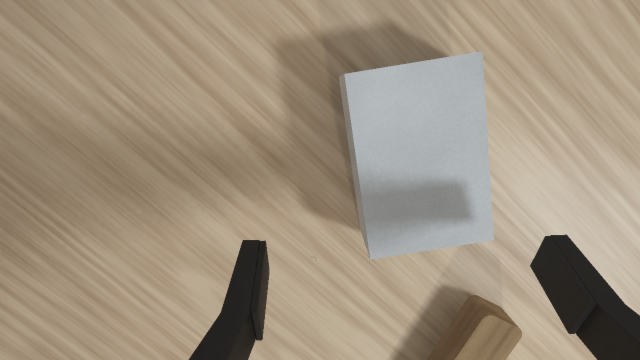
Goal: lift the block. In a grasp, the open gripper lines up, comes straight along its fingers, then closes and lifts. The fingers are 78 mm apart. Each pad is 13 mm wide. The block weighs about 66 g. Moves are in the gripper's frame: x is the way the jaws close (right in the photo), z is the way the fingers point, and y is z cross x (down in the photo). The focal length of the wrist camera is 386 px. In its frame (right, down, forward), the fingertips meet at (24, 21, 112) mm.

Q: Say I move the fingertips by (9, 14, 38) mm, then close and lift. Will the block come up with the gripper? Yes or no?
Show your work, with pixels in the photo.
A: Open fingertips: (303, 204) and (502, 201)
Their height above the table: 7 mm
Way in: clear.
The fingers overlap it by 24 mm from their tips.
Width at the pads: 44 mm
Once gripped, the pads press on it head-on.
Weight: about 66 g
Center of mass: (412, 154)
The pads can hold that.
Answer: Yes
